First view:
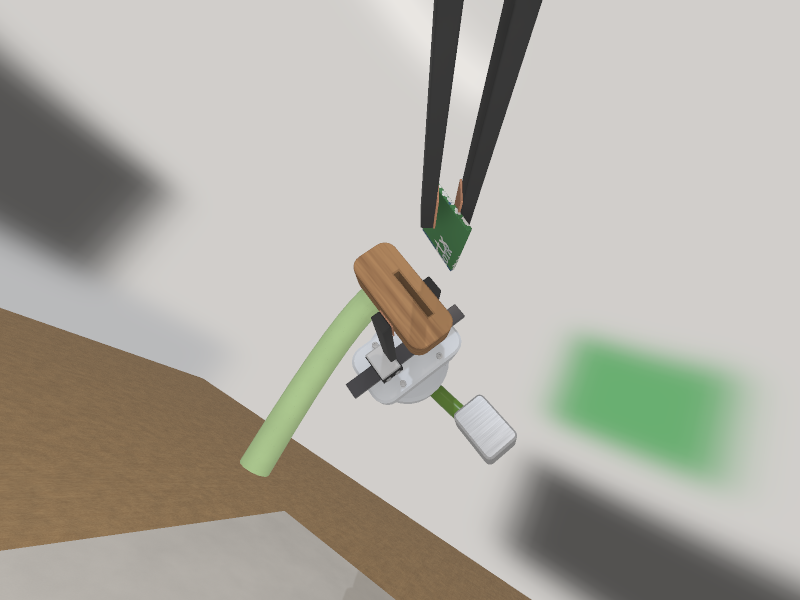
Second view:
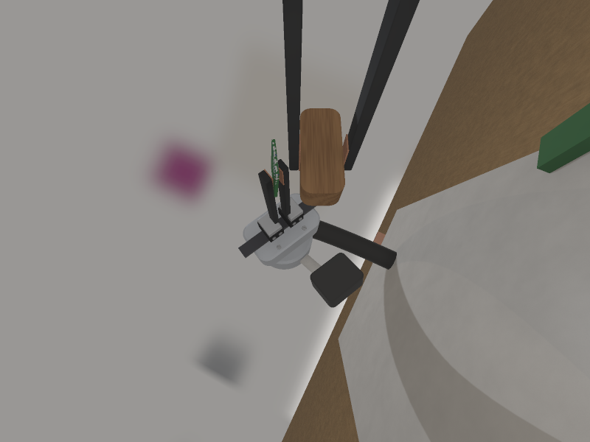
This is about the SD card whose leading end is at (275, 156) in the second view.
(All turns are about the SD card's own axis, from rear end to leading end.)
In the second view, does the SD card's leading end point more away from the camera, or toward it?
Toward
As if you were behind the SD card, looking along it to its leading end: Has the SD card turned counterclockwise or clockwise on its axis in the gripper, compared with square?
Counterclockwise
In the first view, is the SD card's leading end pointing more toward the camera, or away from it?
Away
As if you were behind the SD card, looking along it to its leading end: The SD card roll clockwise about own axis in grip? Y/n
No
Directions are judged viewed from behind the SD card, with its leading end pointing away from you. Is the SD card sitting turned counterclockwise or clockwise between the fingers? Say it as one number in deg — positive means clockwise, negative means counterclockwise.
-31
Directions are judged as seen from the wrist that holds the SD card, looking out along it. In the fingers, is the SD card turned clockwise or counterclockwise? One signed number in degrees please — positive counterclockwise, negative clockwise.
31
